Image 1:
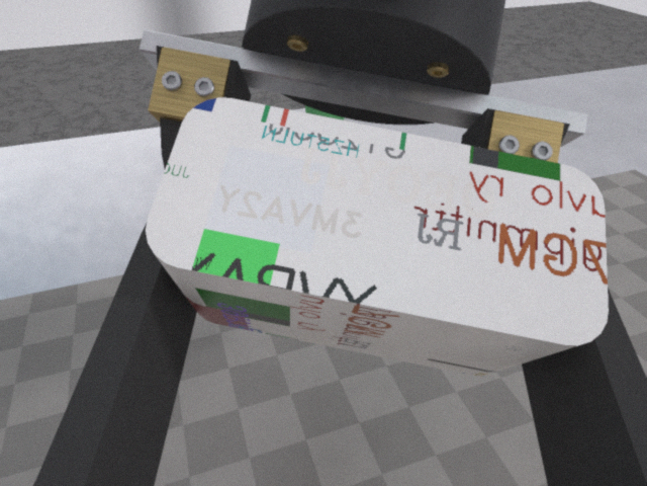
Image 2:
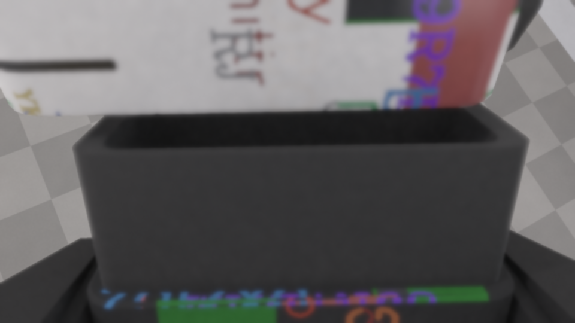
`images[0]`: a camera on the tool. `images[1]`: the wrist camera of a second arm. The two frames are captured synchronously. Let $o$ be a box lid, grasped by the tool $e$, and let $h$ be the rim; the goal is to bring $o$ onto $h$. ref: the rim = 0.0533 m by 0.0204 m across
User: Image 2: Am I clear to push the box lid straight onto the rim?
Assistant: Not yet. Tilt the box lid's tail end 17° farther from the camera, pivoting on its leading end. Move the box lid 6 mm right and 5 mm closer to the camera. Then slide it straight on.
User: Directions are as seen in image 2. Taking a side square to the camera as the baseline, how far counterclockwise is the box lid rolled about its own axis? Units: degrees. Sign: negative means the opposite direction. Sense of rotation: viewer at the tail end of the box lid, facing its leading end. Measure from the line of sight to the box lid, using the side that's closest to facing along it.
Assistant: -4
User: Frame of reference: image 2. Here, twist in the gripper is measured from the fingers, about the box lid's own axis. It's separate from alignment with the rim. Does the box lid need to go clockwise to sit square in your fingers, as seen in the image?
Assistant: No
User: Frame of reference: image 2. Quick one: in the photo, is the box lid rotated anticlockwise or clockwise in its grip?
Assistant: It's rotated clockwise in its grip.
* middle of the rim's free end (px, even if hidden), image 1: [329, 255]
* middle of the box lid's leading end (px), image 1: [355, 283]
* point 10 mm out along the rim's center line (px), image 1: [330, 251]
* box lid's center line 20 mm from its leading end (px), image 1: [372, 243]
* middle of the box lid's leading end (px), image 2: [253, 58]
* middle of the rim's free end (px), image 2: [298, 120]
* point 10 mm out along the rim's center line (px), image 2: [298, 43]
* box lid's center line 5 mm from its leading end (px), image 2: [251, 23]
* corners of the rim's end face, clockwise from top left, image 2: [63, 154], [120, 101], [469, 95], [540, 146]
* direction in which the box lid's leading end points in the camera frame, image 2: [0.02, 0.76, 0.65]
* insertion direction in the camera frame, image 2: [0.01, 0.91, 0.41]
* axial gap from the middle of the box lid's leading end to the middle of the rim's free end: 7 mm
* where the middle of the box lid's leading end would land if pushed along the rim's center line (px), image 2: [255, 110]
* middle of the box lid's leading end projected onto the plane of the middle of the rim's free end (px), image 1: [353, 283]
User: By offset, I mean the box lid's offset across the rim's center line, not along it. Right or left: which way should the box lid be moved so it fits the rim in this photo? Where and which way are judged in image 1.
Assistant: left
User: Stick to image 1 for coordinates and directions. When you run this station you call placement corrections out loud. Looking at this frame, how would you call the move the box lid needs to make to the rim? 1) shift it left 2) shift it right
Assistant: 1
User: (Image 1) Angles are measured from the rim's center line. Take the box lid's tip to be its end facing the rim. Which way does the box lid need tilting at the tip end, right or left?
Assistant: Right
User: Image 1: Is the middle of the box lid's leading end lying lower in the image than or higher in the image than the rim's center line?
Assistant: lower
